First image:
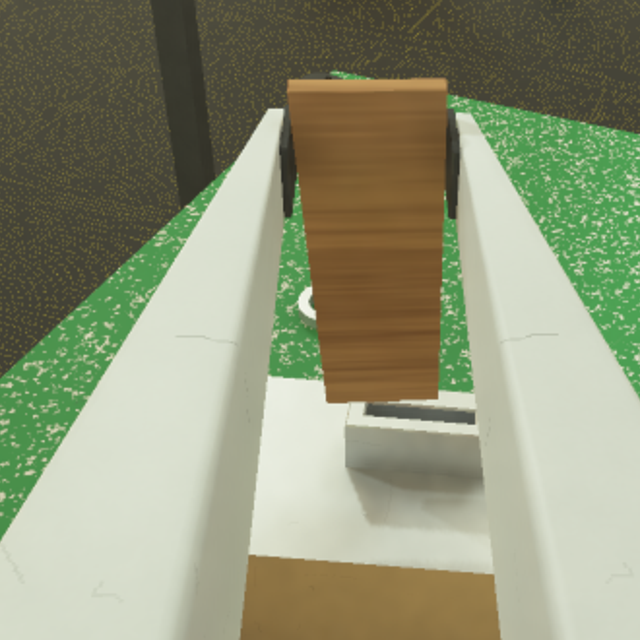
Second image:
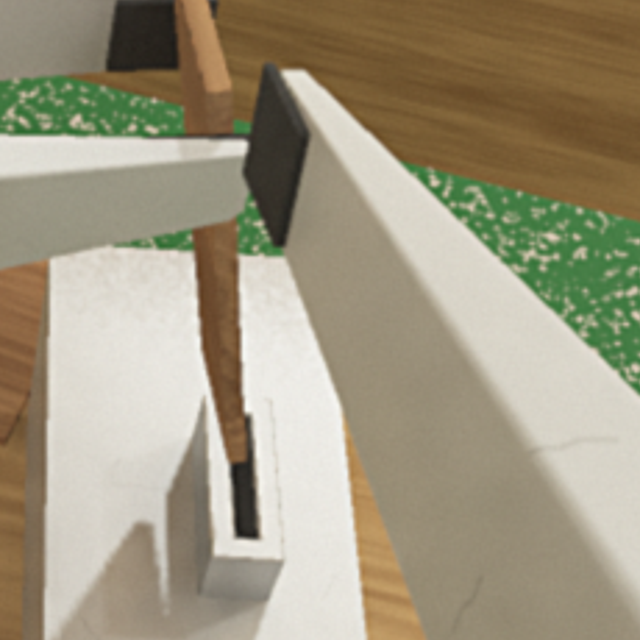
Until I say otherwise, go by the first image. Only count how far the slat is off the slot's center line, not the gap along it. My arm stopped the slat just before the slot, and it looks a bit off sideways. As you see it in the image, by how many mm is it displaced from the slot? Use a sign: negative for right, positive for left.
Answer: +8.8 mm

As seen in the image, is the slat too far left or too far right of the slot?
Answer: Too far left

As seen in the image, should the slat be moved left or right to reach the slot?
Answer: Right

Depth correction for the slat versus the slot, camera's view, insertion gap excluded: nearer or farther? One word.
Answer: farther

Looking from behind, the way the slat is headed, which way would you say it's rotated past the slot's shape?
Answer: Counterclockwise.

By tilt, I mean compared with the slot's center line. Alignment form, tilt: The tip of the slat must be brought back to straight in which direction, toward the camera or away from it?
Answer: The tip must be brought back 12° toward the camera.

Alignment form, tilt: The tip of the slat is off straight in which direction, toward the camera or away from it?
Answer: The tip is off straight by 12° away from the camera.

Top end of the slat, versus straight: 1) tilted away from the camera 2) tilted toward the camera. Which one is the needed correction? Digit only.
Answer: 1
